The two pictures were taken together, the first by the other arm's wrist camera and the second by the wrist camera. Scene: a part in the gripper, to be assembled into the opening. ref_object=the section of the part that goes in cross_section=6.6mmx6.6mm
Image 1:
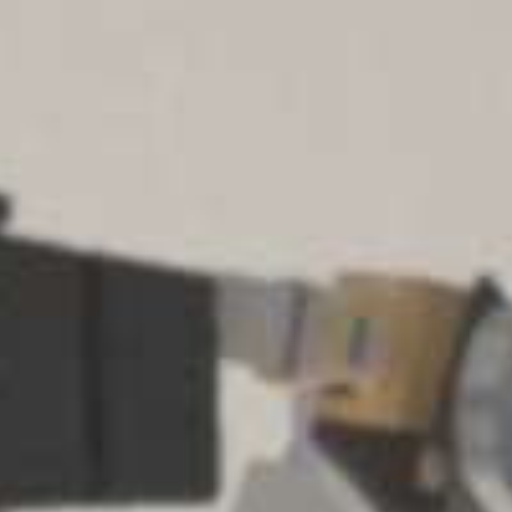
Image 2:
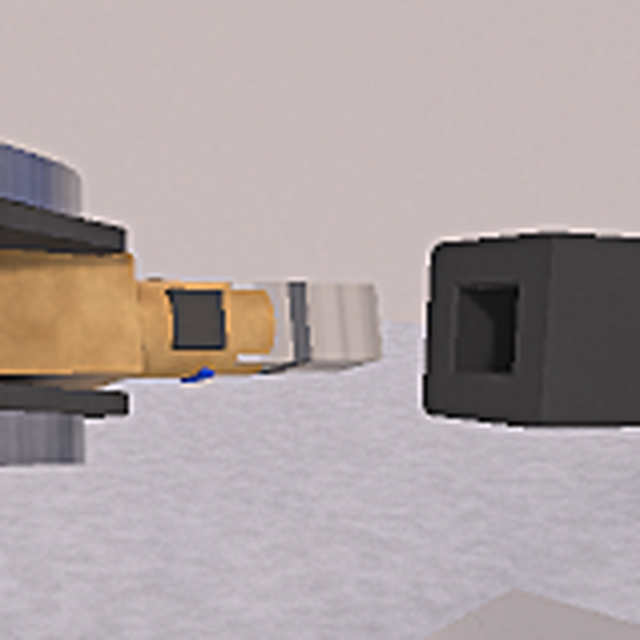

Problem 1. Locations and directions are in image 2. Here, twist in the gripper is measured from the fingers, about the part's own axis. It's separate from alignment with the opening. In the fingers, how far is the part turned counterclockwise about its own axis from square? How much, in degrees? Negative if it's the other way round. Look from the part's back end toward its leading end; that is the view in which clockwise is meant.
+4.1
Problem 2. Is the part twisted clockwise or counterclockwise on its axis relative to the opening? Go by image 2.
Counterclockwise
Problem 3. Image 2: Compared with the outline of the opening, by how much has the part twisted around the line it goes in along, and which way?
Anticlockwise, 11.8°.
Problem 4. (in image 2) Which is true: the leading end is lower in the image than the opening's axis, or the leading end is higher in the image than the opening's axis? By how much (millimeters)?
Lower, 0.2 mm
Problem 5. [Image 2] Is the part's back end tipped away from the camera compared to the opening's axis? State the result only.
No
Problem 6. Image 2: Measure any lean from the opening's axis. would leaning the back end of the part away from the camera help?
yes
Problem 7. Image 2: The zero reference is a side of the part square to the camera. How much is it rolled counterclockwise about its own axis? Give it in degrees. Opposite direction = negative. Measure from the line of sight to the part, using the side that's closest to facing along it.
+11.3
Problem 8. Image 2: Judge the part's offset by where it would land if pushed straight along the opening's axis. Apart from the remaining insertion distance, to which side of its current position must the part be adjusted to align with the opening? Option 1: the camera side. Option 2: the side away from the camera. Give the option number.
1
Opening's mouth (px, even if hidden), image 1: (132, 397)
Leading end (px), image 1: (198, 313)
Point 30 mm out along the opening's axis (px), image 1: (347, 413)
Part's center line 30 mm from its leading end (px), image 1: (397, 354)
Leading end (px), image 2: (358, 329)
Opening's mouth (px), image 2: (481, 330)
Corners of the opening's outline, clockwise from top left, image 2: (455, 287), (516, 285), (510, 376), (450, 372)
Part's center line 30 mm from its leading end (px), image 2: (37, 330)
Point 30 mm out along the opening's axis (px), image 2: (163, 322)
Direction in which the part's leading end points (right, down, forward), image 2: [0.91, -0.05, 0.42]
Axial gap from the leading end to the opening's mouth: 8.0 mm
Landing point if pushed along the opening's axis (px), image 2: (431, 331)
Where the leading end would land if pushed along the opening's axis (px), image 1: (131, 303)
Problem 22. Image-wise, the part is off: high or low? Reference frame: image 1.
High
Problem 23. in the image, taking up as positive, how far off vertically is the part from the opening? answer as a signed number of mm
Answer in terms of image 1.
+6.6 mm
